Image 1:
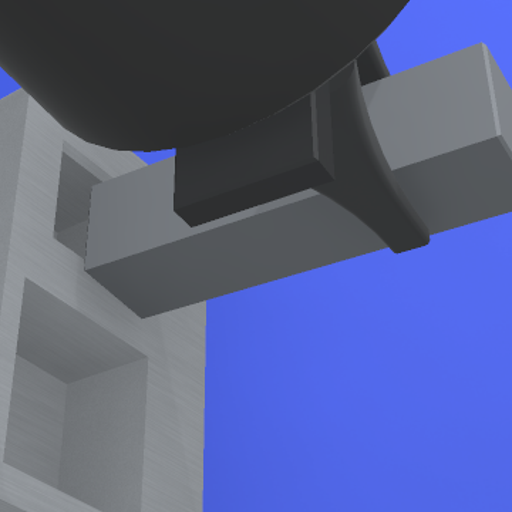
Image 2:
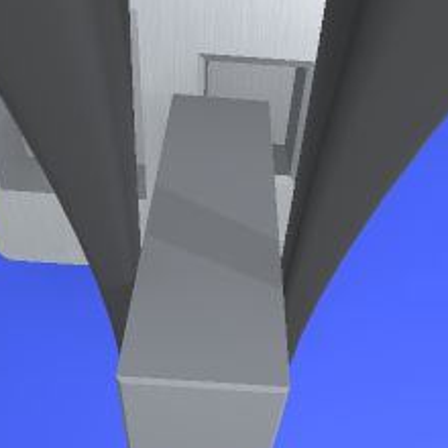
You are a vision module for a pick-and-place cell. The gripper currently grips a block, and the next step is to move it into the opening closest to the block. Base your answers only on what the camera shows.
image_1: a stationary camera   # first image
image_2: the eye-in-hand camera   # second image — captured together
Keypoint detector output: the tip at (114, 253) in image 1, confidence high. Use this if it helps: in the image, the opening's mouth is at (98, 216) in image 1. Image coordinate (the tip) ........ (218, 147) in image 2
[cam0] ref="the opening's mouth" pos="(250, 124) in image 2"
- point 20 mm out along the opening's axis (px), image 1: (169, 185)
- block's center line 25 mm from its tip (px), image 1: (212, 221)
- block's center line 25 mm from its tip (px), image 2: (214, 200)
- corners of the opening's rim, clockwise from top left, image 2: (204, 62), (308, 69), (290, 178), (201, 172)
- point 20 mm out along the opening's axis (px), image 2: (252, 155)
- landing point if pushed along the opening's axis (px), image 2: (218, 145)
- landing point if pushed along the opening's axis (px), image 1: (110, 255)
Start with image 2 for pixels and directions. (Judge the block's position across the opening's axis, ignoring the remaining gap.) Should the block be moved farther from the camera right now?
No
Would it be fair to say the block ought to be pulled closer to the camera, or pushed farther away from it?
pulled
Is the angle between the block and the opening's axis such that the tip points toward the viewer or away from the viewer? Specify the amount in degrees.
6° toward
